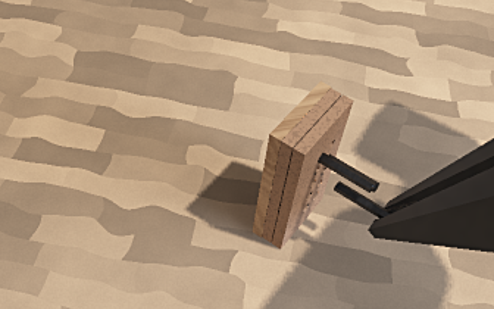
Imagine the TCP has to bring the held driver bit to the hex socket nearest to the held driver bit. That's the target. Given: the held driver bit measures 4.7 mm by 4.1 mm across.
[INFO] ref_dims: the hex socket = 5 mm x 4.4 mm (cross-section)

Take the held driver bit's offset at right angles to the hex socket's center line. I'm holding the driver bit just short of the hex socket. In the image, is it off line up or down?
down
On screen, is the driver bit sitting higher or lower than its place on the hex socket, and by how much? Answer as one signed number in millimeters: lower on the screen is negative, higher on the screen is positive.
-1.0 mm
